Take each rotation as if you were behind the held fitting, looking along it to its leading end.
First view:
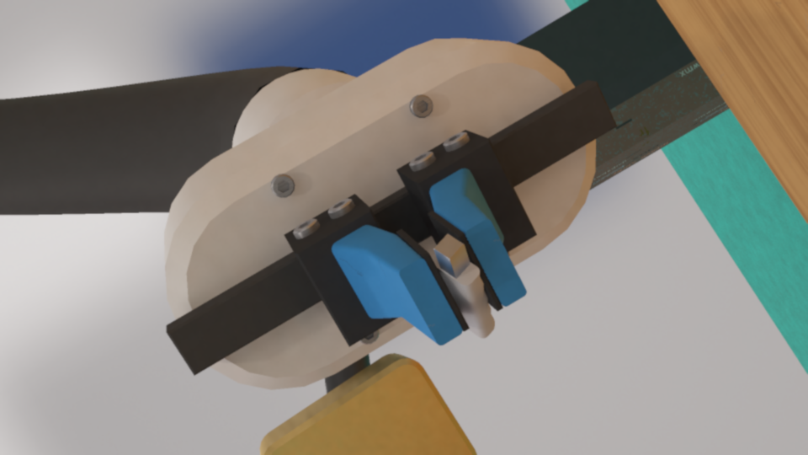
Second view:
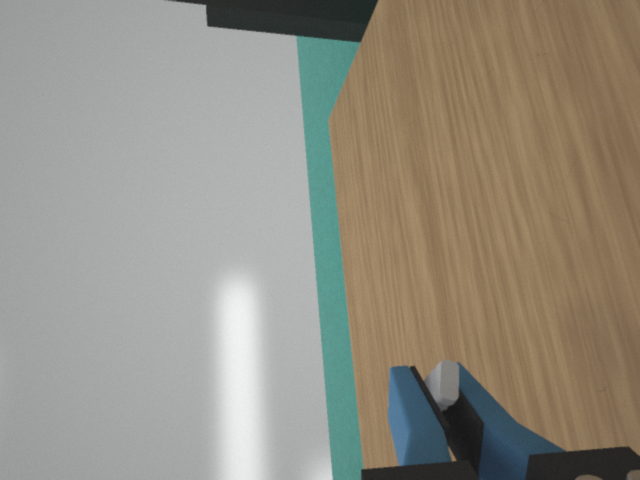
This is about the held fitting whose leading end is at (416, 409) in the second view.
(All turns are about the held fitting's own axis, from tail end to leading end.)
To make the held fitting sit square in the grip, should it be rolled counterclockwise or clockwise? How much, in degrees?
19 degrees counterclockwise

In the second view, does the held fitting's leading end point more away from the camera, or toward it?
away

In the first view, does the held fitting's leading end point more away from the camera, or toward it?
toward

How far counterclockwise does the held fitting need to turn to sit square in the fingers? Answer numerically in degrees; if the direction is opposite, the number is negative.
19
